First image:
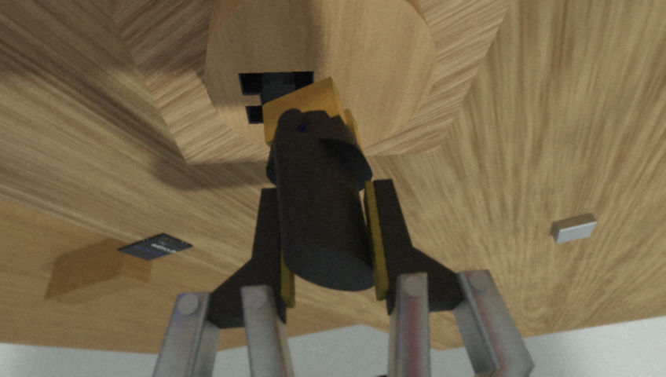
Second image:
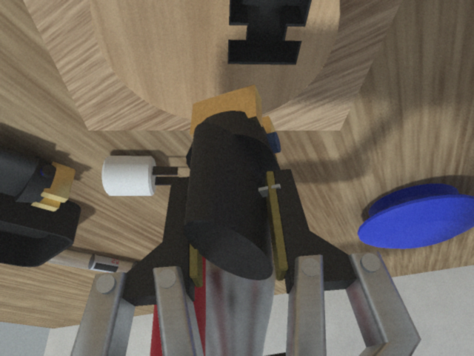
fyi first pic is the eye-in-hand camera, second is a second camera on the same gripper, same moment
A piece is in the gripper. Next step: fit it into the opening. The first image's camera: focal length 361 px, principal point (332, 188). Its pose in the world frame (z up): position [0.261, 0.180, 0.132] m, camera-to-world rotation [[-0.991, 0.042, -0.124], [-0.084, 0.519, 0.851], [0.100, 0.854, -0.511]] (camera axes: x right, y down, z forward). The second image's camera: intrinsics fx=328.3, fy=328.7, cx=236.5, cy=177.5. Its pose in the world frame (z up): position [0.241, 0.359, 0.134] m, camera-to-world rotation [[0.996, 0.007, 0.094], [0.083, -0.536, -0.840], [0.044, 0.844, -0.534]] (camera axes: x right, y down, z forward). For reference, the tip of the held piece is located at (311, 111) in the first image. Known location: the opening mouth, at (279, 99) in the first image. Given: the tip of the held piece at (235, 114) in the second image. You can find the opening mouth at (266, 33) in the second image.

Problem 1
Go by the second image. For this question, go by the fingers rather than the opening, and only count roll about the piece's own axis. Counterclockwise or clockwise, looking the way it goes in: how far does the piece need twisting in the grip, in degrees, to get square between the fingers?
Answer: clockwise, 20 degrees
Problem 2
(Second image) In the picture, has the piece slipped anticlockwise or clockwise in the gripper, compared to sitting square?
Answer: anticlockwise
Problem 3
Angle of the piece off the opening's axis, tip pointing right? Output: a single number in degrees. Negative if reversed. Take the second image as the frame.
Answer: 3
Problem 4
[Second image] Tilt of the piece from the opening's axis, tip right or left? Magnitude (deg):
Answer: 3° right
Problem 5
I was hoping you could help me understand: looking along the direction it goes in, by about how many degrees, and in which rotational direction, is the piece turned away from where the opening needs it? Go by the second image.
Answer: 25° counterclockwise
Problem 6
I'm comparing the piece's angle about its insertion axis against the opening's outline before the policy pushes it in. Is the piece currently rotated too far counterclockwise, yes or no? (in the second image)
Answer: Yes.
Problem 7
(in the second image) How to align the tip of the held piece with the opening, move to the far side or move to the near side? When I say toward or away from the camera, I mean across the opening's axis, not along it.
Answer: near side
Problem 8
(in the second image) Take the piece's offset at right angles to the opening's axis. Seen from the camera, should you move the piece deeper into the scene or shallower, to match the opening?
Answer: Shallower
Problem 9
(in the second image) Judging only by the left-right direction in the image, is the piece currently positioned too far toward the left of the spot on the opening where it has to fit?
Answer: Yes
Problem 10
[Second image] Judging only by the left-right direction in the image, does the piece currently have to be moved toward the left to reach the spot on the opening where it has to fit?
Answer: No
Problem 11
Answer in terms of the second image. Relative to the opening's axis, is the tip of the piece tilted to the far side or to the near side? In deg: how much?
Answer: 2° to the far side
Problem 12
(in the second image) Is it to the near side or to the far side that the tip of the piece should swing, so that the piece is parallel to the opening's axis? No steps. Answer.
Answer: near side
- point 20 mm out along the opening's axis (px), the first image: (280, 138)
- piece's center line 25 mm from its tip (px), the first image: (321, 176)
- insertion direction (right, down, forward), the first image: [-0.10, -0.85, 0.51]
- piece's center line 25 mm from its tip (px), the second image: (235, 170)
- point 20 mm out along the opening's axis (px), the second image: (271, 69)
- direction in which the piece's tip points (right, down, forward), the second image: [0.00, -0.83, 0.55]
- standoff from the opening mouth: 23.8 mm
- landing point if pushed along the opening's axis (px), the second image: (233, 71)
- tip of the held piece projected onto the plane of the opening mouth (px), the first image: (307, 62)
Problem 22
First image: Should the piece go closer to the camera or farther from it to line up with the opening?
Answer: Farther
